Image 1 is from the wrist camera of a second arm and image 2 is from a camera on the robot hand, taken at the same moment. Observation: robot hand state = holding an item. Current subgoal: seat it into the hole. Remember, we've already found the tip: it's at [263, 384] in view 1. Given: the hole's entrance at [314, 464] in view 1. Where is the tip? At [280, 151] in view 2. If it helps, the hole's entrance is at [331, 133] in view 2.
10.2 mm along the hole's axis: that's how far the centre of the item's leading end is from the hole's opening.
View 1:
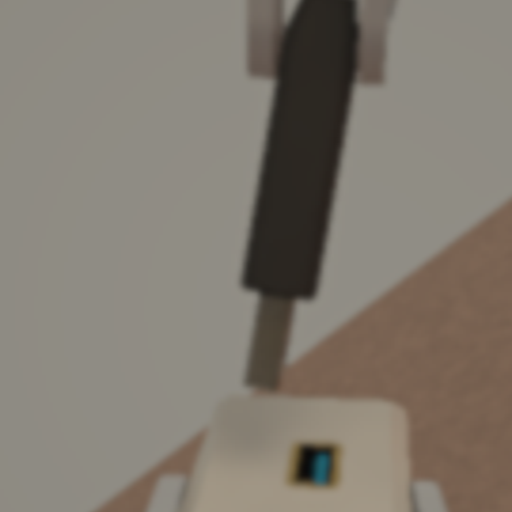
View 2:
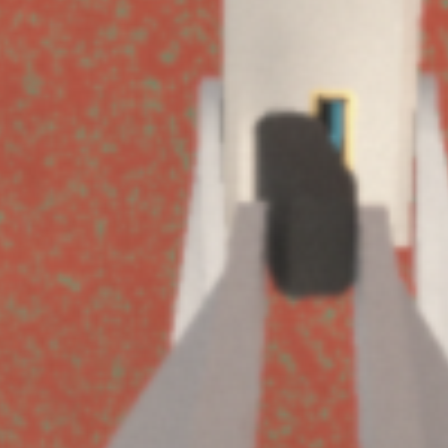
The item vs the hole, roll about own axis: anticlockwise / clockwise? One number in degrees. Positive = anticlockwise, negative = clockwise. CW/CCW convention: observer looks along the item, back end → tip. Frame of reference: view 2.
0
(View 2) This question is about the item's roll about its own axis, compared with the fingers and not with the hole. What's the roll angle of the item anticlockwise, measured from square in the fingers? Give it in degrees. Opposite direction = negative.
1
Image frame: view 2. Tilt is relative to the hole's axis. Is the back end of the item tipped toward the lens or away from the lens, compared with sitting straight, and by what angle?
Toward the lens, 15°
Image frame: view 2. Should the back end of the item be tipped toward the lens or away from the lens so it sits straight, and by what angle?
Away from the lens, 15°
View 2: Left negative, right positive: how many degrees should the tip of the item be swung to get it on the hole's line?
7°
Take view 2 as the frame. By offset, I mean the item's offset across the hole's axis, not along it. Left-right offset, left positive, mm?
7.1 mm
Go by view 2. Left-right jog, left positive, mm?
-7.1 mm
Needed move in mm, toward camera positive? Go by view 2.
-1.2 mm
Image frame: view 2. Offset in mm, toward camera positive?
1.2 mm
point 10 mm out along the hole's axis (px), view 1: [316, 392]
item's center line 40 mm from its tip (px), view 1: [317, 77]
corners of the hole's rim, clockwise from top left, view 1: [299, 444], [335, 445], [331, 485], [293, 483]
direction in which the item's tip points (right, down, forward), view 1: [-0.18, 0.98, 0.06]
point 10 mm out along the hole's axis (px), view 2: [329, 163]
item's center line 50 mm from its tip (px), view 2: [320, 245]
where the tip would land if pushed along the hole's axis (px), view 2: [283, 121]
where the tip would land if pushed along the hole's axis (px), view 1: [262, 456]
